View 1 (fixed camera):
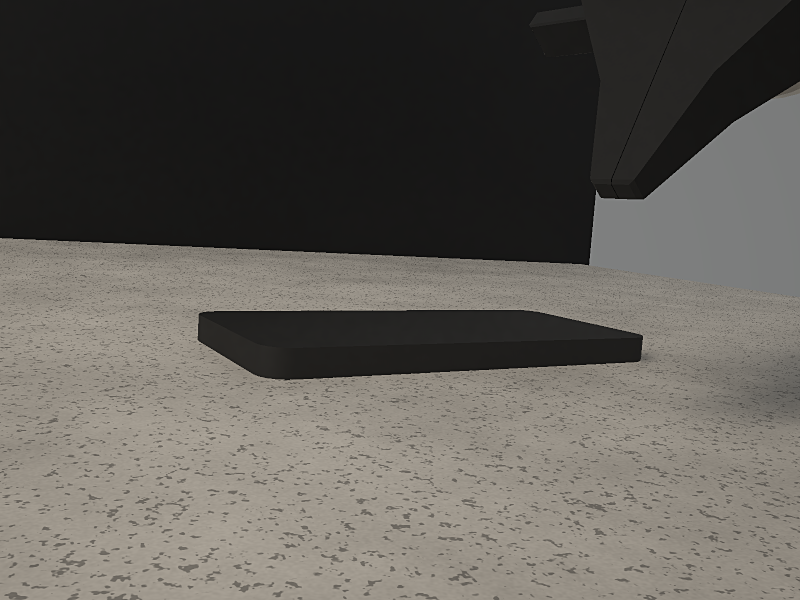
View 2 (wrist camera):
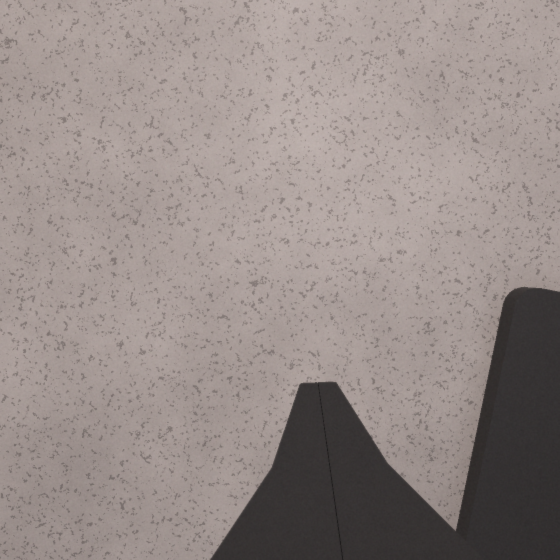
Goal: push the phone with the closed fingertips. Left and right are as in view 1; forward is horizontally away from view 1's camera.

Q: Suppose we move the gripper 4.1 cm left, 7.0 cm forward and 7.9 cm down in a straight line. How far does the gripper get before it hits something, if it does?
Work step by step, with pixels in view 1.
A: Path of the gripper's tip: [615, 191] to [398, 447]
Height above the table: 5.6 cm to -2.3 cm
After 7.9 cm, a finger hits the table at [441, 388].
Answer: About 7.9 cm
